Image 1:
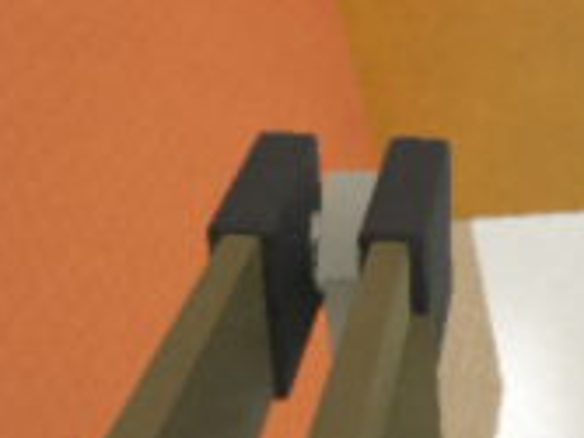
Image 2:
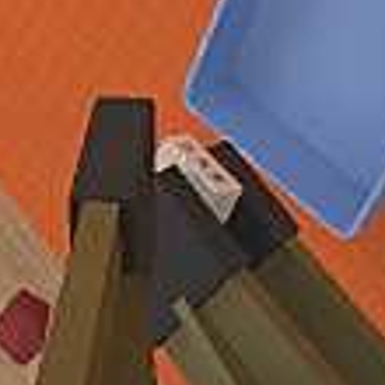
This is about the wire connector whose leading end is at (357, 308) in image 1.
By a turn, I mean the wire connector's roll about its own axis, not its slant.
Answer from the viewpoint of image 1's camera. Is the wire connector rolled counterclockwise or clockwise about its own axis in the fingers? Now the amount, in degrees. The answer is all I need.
8.4 degrees counterclockwise
